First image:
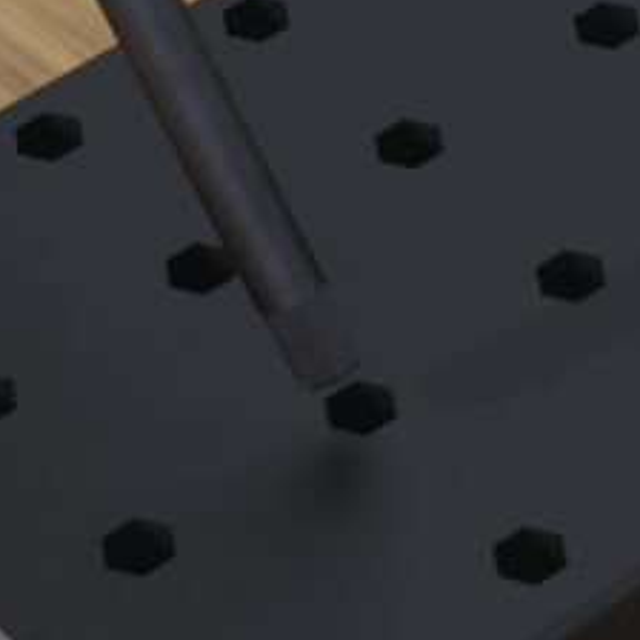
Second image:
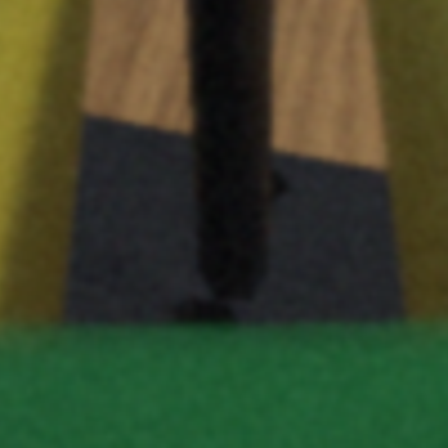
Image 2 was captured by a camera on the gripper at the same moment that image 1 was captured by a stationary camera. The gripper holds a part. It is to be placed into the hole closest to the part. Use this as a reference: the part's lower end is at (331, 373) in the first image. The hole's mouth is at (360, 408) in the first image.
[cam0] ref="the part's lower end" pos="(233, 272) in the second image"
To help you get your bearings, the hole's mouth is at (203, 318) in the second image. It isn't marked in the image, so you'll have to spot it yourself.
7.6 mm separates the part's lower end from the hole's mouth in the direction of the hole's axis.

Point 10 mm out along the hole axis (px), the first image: (351, 345)
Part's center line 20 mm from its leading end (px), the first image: (250, 215)
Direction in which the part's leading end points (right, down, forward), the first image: [0.38, 0.82, 0.44]
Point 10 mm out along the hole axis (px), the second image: (209, 250)
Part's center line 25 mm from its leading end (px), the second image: (232, 180)
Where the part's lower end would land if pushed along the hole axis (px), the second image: (228, 323)
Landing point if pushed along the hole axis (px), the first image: (338, 420)

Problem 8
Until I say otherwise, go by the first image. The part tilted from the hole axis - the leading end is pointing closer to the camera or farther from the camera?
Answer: Closer

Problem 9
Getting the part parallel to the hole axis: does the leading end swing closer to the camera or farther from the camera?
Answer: Farther

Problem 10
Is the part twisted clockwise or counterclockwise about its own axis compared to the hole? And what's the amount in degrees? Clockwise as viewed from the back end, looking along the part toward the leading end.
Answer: 15 degrees counterclockwise

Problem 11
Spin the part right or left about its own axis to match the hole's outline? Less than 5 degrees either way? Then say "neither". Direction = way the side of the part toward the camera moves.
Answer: Left

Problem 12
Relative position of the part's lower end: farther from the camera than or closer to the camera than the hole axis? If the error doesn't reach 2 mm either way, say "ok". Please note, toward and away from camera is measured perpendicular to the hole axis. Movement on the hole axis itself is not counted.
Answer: ok

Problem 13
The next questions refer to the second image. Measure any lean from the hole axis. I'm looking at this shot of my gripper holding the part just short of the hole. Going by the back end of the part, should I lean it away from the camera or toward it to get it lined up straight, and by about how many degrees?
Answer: Away from the camera, 30°
